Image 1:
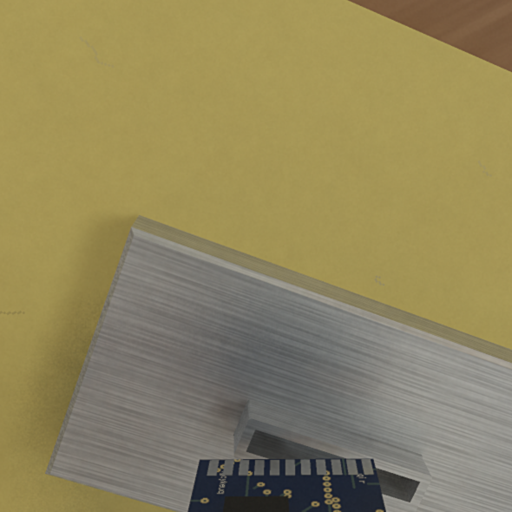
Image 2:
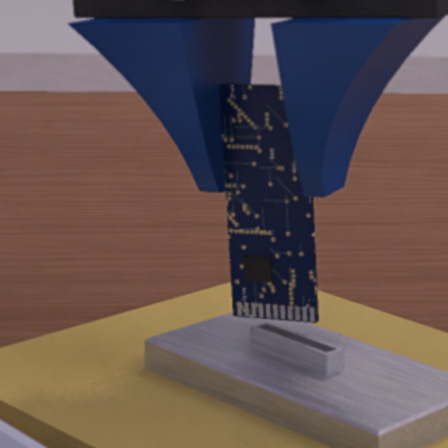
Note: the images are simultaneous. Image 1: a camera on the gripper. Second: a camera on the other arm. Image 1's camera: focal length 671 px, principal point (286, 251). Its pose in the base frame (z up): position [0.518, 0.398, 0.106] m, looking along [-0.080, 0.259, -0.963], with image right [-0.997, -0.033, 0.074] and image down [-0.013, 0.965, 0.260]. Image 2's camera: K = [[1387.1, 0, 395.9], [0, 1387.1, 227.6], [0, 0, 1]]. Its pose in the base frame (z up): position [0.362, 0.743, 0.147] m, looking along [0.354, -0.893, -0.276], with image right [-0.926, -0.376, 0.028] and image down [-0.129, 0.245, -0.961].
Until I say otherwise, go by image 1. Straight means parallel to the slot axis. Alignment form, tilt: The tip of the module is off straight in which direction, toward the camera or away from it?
The tip is off straight by 2° away from the camera.
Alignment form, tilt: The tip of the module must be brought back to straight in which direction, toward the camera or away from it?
The tip must be brought back 2° toward the camera.
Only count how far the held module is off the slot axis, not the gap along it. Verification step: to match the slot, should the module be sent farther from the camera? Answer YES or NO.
YES
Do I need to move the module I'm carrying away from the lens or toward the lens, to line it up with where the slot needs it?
I need to move it away from the lens.
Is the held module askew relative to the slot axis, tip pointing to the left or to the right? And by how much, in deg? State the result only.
4° right
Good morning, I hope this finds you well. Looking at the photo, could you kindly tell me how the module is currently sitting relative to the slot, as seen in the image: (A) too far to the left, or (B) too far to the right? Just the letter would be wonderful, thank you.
A
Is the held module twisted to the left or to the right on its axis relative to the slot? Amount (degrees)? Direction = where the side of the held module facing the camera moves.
22° left
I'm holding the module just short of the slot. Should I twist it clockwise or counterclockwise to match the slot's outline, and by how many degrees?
Clockwise, 22 degrees.
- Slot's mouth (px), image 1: (334, 467)
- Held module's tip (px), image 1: (286, 463)
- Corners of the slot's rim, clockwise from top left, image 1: (255, 429), (420, 481), (410, 502), (245, 451)
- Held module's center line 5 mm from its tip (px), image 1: (286, 485)
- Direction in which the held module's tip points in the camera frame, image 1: [0.00, -0.24, 0.97]
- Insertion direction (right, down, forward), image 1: [-0.07, -0.26, 0.96]
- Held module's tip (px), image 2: (275, 319)
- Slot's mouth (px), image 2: (296, 337)
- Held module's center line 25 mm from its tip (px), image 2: (270, 222)
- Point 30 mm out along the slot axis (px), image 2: (297, 221)
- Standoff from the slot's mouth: 3.0 mm
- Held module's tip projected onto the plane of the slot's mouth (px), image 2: (275, 330)
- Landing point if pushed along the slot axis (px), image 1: (284, 451)
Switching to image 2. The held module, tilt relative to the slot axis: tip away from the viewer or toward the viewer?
Toward
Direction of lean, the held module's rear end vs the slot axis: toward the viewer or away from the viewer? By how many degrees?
3° away
